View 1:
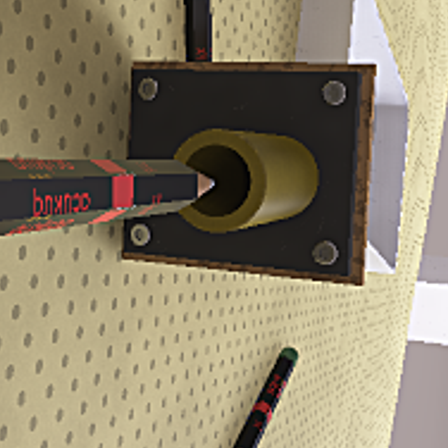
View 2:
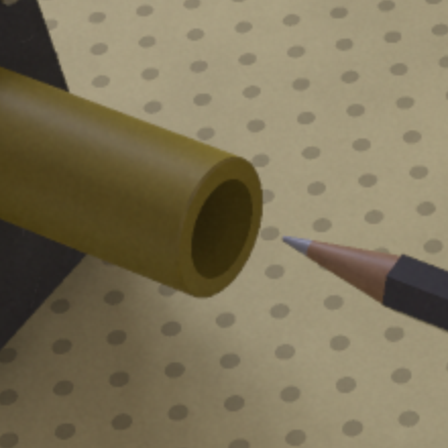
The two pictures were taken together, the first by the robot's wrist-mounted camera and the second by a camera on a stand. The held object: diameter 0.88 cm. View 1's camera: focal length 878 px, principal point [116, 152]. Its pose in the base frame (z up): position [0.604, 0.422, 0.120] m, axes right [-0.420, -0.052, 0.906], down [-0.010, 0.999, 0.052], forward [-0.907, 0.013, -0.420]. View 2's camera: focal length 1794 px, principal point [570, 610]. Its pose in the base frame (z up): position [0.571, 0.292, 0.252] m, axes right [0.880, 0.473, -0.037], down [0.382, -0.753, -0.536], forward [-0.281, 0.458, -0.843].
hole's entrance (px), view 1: [215, 180]
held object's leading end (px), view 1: [212, 183]
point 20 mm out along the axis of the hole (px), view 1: [181, 182]
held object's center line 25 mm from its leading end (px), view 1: [164, 186]
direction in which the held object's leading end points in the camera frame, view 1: [0.42, 0.01, 0.91]
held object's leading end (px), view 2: [283, 238]
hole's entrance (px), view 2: [222, 229]
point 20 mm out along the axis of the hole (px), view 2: [337, 274]
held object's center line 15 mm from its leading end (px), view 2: [372, 273]
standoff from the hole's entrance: 11.4 mm
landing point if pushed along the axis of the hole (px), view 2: [218, 213]
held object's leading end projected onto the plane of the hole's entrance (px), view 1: [230, 182]
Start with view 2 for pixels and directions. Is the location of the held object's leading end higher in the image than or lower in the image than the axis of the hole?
higher
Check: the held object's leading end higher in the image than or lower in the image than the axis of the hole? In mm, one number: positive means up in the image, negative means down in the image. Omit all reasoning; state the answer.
1.9
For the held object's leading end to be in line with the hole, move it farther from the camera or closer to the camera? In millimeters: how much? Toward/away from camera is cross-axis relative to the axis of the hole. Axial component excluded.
2.6 mm farther
